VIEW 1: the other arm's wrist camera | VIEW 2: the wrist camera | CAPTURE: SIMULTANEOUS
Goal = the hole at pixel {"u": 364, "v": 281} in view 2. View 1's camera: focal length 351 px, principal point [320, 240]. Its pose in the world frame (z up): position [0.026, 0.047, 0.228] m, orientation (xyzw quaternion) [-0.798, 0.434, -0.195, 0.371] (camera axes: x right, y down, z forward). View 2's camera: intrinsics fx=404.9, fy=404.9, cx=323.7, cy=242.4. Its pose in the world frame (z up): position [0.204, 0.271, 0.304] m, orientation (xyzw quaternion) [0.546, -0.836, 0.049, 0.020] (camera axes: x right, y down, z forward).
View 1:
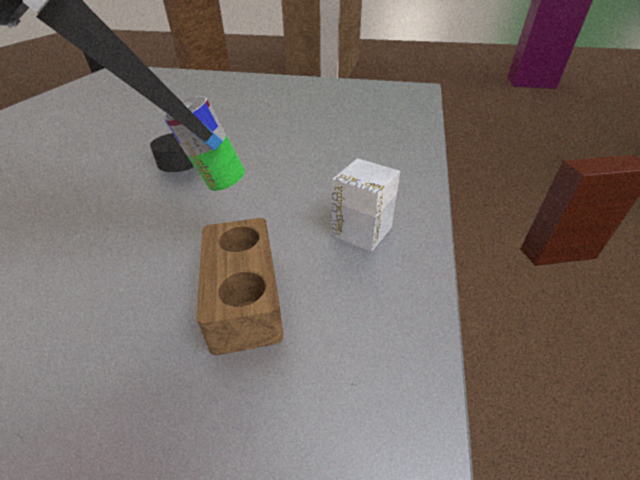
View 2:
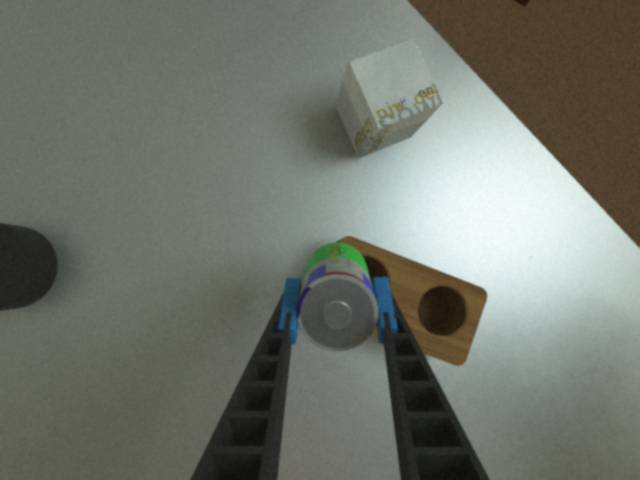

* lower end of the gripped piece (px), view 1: [226, 178]
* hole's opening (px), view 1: [238, 237]
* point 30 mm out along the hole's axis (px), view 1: [232, 208]
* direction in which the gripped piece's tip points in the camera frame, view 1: [0.30, 0.69, 0.66]
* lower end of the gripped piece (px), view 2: [336, 271]
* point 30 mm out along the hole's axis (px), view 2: [373, 282]
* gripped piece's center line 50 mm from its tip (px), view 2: [337, 304]
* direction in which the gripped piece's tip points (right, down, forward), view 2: [0.03, -0.21, 0.98]
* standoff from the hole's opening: 43.6 mm
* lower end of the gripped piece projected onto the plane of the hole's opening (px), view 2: [328, 271]
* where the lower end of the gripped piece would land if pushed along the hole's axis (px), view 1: [235, 221]
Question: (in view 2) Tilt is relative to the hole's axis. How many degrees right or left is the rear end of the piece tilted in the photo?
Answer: 6° left.
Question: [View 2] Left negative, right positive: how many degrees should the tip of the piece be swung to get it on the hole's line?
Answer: -6°
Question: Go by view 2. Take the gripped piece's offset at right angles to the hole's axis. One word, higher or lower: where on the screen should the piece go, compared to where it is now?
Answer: lower
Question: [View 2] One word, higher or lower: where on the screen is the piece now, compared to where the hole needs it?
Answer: higher
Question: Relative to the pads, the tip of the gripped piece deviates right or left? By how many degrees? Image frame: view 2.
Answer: 0°
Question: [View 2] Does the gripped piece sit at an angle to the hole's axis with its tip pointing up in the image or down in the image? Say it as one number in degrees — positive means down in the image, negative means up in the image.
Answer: -16
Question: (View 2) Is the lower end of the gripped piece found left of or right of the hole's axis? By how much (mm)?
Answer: left, 23.4 mm
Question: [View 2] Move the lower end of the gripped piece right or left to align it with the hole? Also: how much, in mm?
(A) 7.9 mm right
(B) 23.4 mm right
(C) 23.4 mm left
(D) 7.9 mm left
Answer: B
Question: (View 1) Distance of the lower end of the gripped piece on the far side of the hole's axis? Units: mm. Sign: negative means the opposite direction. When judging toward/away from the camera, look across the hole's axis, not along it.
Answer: 24.3
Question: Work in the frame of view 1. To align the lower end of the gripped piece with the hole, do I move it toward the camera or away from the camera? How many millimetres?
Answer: toward, 24.3 mm
